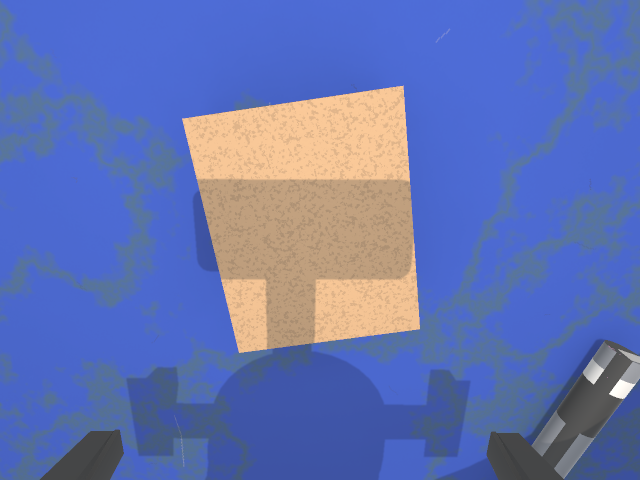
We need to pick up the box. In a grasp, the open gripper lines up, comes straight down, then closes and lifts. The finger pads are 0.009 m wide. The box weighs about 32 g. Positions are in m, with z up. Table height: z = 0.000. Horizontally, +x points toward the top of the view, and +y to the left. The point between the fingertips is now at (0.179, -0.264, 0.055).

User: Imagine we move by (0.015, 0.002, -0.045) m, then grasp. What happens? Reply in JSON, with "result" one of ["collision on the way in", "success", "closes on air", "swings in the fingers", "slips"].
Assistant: {"result": "success"}

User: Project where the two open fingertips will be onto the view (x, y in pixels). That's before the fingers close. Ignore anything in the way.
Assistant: (165, 311) and (440, 314)

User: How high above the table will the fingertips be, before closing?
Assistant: 0.010 m

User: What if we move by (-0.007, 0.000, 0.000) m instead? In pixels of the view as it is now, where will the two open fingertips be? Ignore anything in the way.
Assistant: (126, 459) and (484, 460)

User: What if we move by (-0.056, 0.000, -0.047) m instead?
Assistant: (191, 454) and (426, 455)
